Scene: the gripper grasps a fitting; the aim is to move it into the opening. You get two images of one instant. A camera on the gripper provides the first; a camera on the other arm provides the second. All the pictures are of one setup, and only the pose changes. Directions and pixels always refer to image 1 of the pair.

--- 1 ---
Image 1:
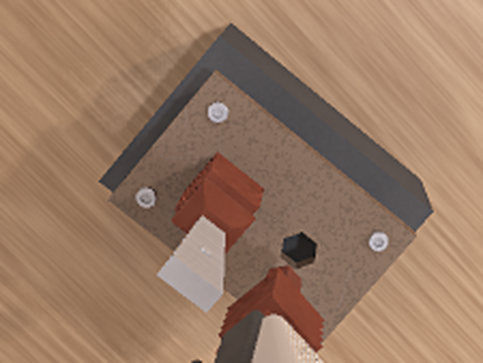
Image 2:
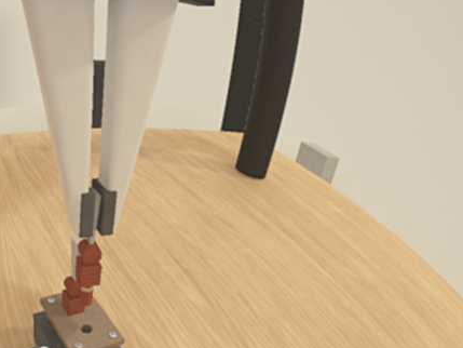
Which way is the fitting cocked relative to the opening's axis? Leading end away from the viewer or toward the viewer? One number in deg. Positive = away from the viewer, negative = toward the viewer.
1.7
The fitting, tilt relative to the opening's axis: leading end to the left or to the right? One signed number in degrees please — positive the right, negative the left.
1.8
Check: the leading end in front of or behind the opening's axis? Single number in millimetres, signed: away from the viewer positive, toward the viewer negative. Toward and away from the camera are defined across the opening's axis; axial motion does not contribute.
-0.5
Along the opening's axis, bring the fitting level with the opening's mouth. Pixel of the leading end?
[286, 247]
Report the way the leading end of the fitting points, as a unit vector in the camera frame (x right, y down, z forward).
[-0.03, -0.17, 0.99]

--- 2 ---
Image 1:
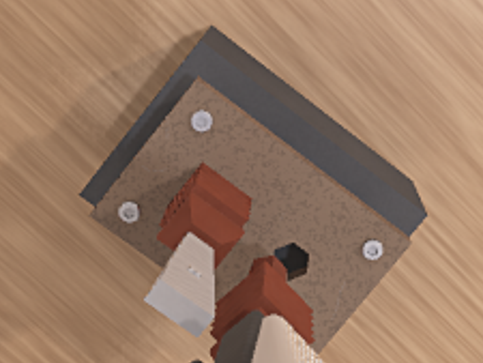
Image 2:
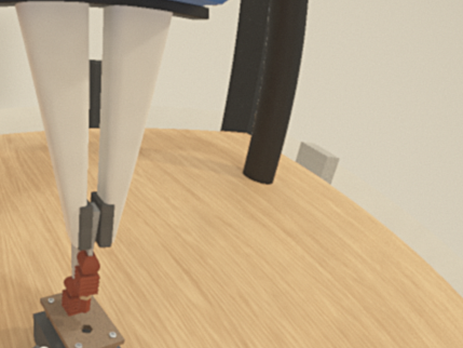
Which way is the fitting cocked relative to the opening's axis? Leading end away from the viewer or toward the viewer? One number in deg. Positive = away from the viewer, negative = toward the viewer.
0.0
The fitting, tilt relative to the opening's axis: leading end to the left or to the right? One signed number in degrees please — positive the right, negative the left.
0.0
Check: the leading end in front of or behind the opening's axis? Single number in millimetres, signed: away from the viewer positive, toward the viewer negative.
-2.3
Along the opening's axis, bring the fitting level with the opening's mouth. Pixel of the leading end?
[269, 249]
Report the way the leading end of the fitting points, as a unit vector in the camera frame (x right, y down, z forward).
[-0.08, -0.21, 0.97]

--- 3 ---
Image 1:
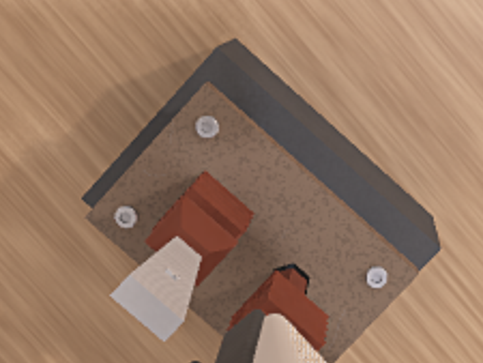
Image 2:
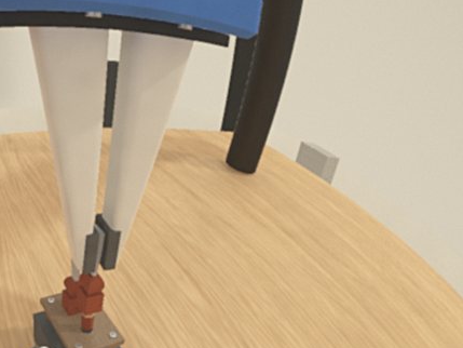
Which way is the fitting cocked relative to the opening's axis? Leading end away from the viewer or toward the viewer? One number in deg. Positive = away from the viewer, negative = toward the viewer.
-0.1
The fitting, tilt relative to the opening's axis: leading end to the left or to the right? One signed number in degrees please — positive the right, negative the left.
0.0
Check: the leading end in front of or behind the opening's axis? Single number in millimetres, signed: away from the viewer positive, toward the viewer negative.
-0.1
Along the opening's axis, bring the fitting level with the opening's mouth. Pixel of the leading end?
[289, 282]
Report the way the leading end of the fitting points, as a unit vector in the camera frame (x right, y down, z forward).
[-0.01, -0.15, 0.99]

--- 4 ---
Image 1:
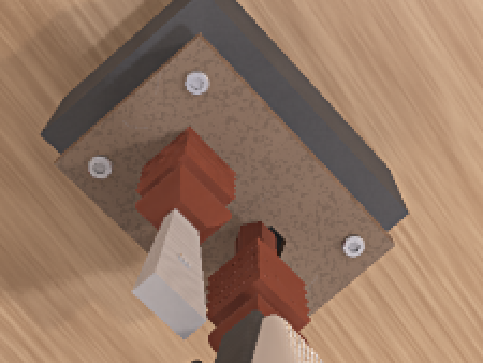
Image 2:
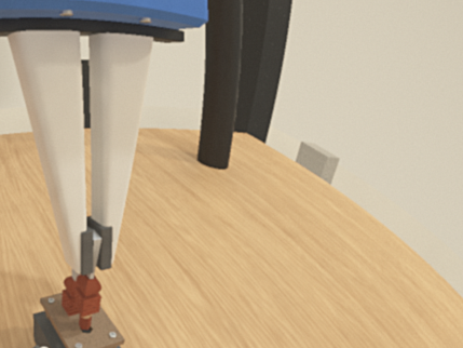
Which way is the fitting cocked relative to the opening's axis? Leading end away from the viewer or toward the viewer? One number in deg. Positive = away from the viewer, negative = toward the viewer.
-3.0
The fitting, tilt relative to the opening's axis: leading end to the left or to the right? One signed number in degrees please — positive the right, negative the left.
-0.1
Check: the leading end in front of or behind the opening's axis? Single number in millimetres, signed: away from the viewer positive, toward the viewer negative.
-1.8
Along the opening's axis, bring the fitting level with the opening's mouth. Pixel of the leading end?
[254, 237]
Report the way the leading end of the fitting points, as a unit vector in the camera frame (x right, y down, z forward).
[-0.13, -0.34, 0.93]

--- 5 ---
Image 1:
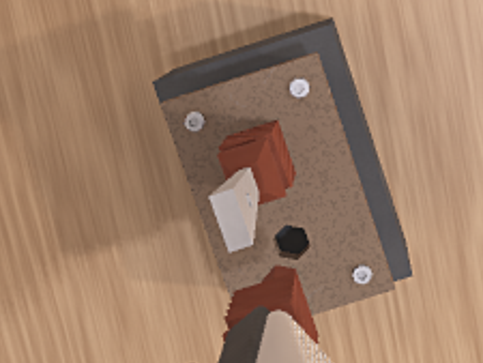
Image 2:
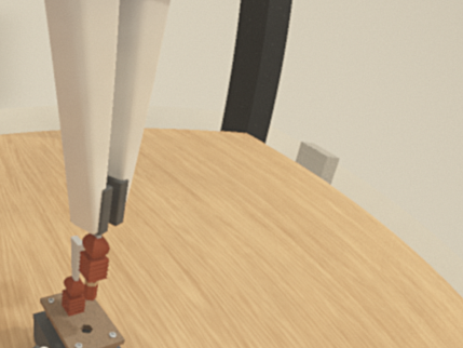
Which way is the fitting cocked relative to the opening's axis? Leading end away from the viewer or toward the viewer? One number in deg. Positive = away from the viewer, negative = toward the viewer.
-0.2
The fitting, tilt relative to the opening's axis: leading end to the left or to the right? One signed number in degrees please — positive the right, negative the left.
-0.2
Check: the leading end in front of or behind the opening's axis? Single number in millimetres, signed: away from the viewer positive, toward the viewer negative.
0.0
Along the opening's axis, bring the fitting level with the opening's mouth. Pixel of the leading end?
[291, 242]
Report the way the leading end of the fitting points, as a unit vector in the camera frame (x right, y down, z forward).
[-0.03, -0.17, 0.99]
